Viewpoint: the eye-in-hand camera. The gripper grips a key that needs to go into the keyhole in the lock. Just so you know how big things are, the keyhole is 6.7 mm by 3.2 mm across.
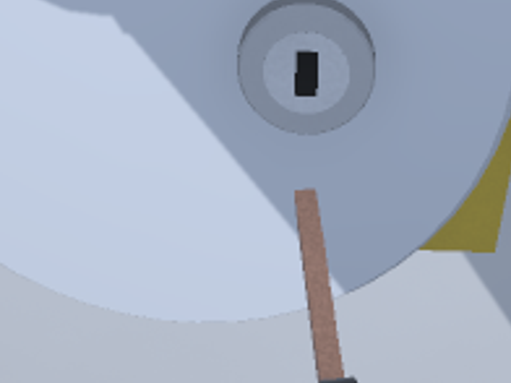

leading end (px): x=305, y=195
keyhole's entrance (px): x=306, y=74
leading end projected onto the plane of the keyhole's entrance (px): x=306, y=68
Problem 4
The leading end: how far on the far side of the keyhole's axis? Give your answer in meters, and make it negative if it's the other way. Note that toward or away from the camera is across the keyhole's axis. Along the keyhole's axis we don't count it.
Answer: -0.001
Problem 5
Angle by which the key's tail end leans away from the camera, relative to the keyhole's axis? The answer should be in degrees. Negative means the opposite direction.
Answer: 9
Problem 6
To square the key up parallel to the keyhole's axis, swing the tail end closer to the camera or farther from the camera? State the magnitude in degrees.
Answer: closer, 9°
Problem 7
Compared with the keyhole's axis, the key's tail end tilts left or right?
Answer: right
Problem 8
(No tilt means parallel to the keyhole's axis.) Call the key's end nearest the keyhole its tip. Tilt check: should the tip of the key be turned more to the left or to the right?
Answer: right
